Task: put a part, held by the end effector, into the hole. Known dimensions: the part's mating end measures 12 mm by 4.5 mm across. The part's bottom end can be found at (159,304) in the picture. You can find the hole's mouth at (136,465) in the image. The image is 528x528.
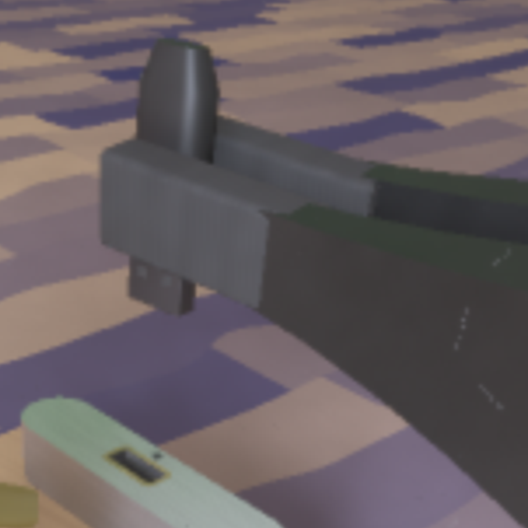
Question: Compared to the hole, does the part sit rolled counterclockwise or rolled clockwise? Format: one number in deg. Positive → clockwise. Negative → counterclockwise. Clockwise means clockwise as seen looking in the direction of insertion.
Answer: -9

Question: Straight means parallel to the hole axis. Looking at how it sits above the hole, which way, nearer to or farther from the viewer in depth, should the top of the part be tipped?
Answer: Toward the viewer

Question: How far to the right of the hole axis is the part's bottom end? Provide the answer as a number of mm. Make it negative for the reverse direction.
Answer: 3.4

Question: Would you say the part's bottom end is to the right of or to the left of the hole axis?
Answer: right

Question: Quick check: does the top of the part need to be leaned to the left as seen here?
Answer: Yes.

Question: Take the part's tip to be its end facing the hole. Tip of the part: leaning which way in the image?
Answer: Left

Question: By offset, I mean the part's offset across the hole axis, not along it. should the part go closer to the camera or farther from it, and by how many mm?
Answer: closer to the camera, 2.7 mm

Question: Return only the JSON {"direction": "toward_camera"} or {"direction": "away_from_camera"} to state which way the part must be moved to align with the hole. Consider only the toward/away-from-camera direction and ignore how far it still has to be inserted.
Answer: {"direction": "toward_camera"}
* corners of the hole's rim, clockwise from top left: (106,456), (125,448), (167,475), (148,484)
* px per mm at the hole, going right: 5.1
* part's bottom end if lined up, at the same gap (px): (140,310)
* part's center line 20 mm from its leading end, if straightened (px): (163,191)
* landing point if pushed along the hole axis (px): (154,458)
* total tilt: 4°
